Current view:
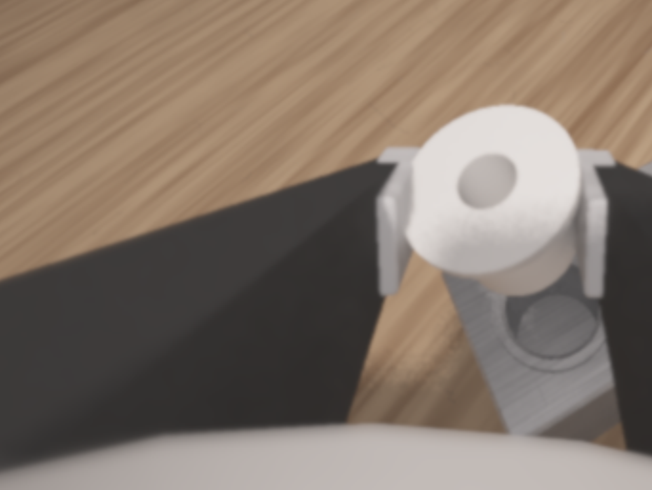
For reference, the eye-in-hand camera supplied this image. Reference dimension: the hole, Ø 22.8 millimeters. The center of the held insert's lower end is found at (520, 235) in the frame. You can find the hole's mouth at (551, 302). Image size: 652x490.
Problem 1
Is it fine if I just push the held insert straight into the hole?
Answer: Not yet. Tilt the held insert's upper end 9 degrees right, pivoting on its leading end. Move the held insert 3.1 mm right and 1.6 mm to the far side. Then slide it straight in.
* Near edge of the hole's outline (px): (563, 353)
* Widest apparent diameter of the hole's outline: 97 px
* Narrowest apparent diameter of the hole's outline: 94 px
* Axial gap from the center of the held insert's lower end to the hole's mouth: 41.7 mm
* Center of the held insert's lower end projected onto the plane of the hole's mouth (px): (540, 312)
